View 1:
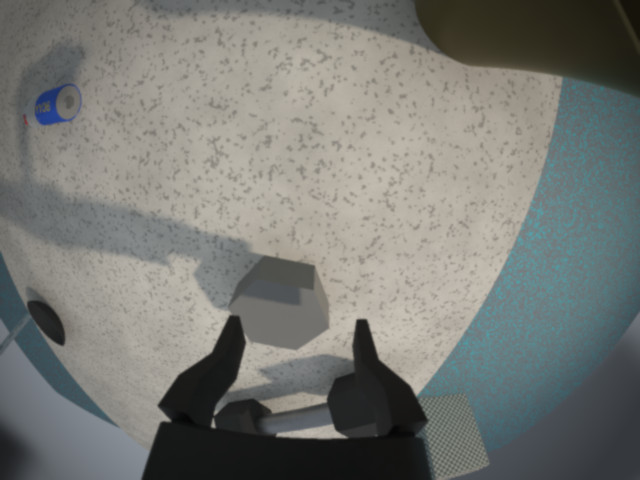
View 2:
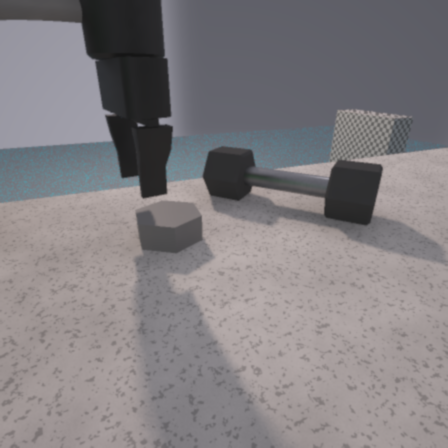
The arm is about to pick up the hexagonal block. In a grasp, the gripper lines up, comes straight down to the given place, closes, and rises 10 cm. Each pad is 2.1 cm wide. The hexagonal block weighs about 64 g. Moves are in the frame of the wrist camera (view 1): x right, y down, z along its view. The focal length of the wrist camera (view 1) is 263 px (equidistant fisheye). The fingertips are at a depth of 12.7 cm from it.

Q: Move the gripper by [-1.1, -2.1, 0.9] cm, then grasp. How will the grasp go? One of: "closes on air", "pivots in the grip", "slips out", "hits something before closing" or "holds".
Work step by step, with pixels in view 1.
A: Open fingertips: [226, 287] and [331, 290]
Their height above the table: 3.4 cm
Way in: clear.
Between the pads: nothing. They close 0.8 cm short of it.
Answer: closes on air

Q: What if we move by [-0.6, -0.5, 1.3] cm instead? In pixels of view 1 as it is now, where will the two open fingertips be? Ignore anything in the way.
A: [238, 313] and [339, 317]

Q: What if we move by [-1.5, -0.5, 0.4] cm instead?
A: [217, 317] and [323, 323]

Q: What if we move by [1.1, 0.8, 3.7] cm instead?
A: [275, 323] and [362, 324]

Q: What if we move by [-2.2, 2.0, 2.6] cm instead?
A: [224, 342] and [312, 348]

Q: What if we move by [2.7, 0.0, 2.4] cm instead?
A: [298, 318] and [393, 318]

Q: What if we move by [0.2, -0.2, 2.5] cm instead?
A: [257, 314] and [352, 316]

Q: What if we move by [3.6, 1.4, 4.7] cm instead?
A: [313, 328] and [394, 327]

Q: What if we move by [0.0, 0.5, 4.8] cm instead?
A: [262, 314] and [345, 316]
